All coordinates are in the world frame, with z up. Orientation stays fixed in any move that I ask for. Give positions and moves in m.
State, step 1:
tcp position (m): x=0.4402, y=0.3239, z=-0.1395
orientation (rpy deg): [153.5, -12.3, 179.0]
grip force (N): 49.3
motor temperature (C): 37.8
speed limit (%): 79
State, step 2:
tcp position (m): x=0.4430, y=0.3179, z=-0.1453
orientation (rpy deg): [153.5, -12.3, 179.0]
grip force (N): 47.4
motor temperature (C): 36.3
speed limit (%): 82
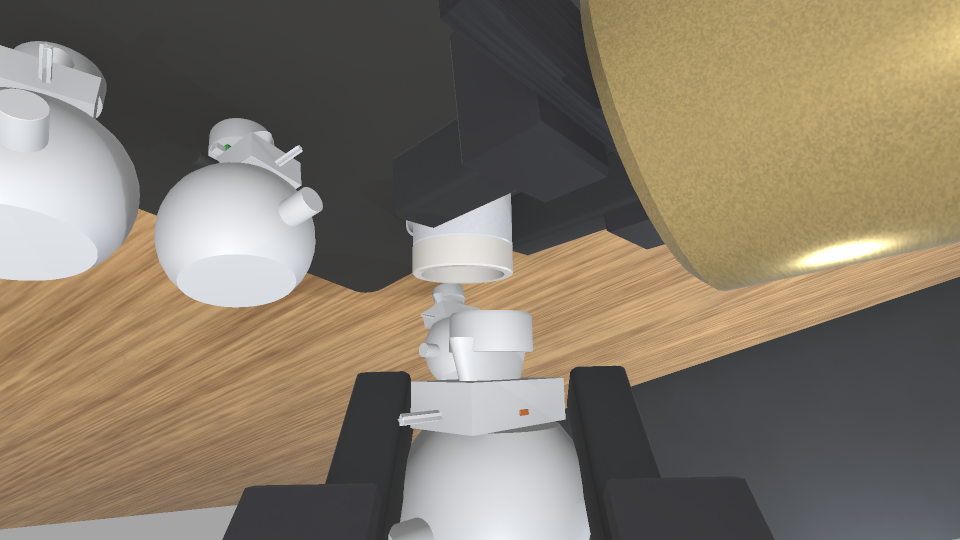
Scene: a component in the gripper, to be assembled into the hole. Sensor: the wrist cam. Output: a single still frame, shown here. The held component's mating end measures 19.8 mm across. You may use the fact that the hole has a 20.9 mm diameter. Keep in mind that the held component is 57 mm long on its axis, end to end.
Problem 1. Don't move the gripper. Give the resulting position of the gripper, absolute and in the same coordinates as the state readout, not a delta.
x=0.4430, y=0.3179, z=-0.1453

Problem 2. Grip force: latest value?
47.4 N
